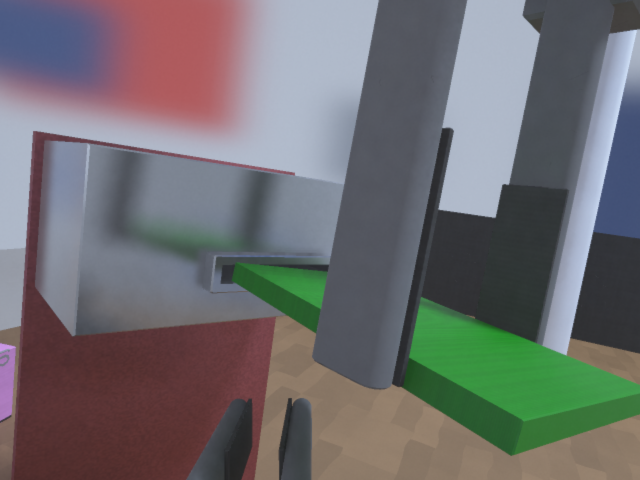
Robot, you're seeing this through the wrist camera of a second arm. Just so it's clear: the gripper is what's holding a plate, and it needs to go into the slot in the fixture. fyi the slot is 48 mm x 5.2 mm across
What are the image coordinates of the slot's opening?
(293, 273)
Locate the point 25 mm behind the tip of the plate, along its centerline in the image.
(366, 306)
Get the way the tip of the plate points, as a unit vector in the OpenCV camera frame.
[-0.58, -0.22, 0.78]
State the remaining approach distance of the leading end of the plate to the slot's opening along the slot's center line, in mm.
6.6 mm
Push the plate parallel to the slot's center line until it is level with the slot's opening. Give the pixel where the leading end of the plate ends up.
(293, 272)
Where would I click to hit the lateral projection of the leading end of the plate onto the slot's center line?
(307, 278)
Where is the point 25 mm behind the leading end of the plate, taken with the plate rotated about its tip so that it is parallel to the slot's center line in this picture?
(371, 302)
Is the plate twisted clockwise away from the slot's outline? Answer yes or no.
Yes
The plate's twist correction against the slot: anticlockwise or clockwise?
The twist correction is anticlockwise.
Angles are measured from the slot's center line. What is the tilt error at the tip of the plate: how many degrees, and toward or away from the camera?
3° away from the camera
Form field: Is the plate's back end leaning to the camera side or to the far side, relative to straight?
The back end leans 3° to the camera side.
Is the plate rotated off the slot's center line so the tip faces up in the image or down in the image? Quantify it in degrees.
3 degrees up
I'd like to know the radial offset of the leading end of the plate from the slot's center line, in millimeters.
0.1
